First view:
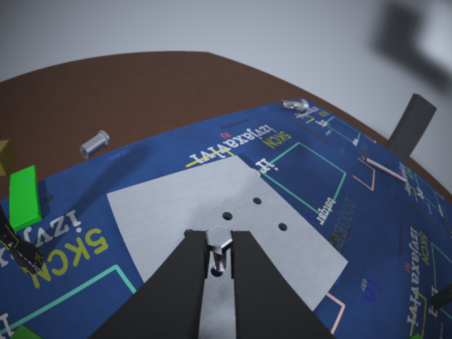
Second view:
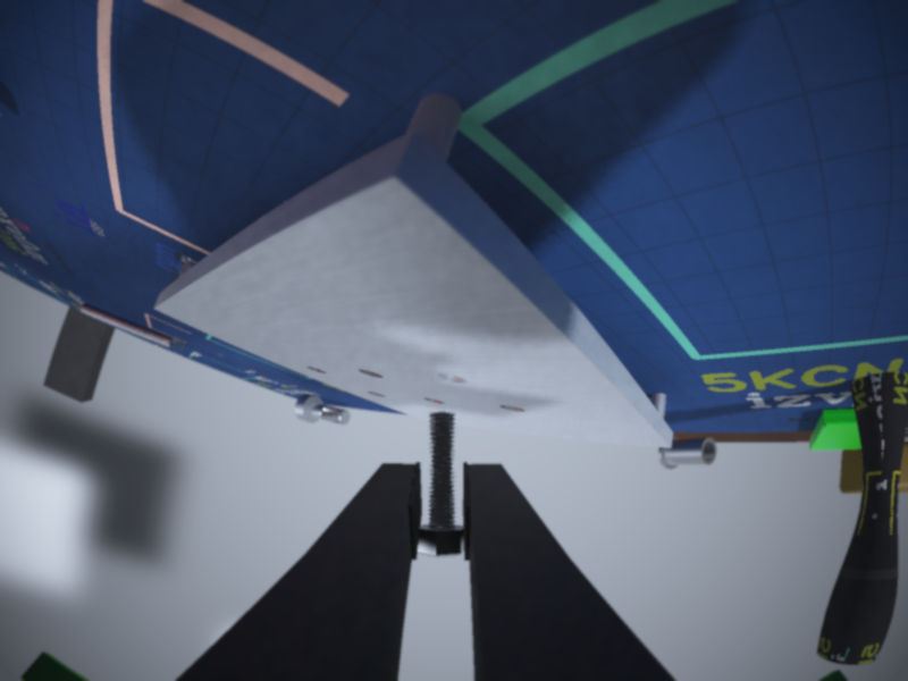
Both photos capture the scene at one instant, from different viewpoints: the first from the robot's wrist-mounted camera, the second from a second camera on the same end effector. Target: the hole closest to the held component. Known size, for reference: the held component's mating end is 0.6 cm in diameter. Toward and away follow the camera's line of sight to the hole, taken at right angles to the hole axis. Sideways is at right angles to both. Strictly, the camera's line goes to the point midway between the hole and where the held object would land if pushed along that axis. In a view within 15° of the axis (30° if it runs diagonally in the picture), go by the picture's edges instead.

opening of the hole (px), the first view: [216, 271]
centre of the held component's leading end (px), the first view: [220, 266]
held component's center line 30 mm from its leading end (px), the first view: [218, 236]
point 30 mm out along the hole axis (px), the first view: [230, 245]
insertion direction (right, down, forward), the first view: [-0.22, 0.75, 0.62]
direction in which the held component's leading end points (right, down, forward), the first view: [0.00, 0.78, 0.63]
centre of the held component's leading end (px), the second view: [442, 413]
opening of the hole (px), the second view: [452, 378]
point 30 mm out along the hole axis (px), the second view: [420, 511]
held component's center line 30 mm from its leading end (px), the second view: [441, 550]
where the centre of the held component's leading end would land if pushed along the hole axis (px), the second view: [450, 377]
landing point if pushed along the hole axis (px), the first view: [217, 272]

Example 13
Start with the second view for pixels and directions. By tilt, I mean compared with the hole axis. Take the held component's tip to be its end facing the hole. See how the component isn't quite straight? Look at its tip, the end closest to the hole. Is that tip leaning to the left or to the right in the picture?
Left

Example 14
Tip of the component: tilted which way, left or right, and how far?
13° to the left
